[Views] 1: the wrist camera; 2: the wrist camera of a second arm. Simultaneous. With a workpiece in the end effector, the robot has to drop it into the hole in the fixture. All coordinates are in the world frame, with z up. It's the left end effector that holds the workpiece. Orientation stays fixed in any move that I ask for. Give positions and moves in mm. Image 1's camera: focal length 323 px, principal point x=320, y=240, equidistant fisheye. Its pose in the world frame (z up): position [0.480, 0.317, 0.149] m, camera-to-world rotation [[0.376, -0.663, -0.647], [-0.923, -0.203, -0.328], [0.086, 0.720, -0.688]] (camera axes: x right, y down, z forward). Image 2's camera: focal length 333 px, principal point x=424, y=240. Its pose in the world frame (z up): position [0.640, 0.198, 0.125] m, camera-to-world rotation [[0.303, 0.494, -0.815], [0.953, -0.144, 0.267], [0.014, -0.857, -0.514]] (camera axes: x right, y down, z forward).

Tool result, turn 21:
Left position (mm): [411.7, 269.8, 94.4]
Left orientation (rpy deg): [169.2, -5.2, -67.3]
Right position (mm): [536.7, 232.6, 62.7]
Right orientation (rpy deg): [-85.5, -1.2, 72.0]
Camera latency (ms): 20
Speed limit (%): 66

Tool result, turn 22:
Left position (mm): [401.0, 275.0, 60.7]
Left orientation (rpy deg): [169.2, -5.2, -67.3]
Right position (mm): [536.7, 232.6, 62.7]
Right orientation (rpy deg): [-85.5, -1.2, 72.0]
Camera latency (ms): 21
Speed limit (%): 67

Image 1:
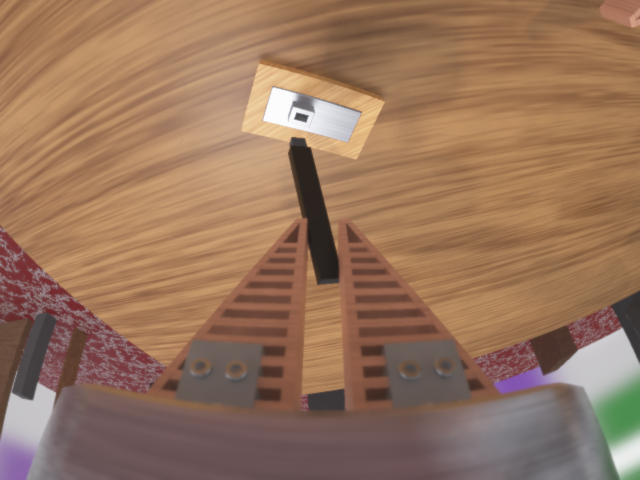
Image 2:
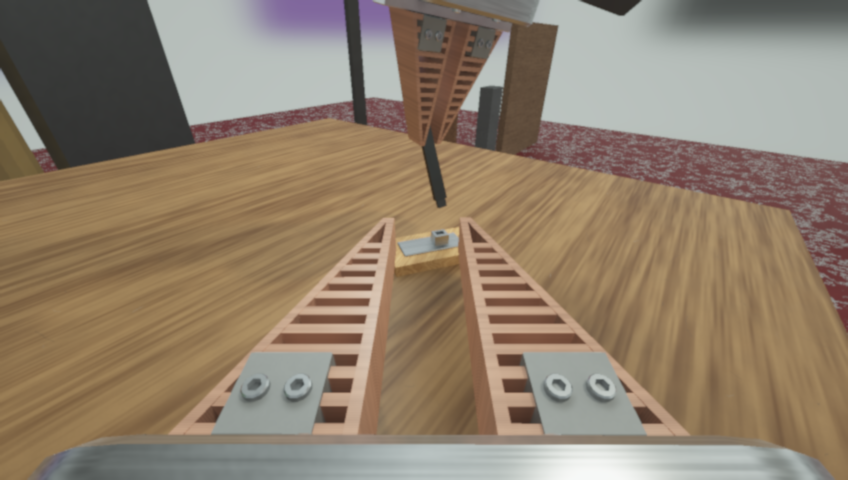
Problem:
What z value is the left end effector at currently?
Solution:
60.7
